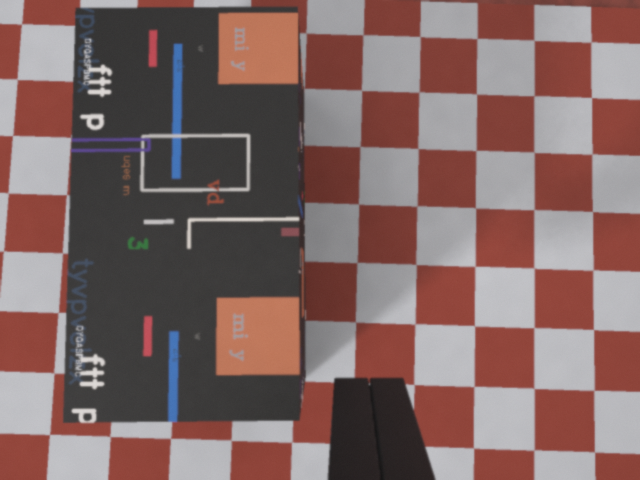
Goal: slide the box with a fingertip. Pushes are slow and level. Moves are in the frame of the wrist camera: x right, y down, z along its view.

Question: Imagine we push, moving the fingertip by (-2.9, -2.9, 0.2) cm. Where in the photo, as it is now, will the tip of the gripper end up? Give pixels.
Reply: (225, 251)

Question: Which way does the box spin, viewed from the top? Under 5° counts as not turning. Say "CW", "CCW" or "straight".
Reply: CW

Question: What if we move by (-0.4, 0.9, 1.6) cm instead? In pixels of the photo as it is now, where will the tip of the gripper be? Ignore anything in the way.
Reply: (345, 418)

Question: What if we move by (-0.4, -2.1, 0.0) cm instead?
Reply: (346, 294)

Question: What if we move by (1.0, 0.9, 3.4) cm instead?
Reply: (395, 393)

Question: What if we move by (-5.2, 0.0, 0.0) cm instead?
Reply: (109, 397)
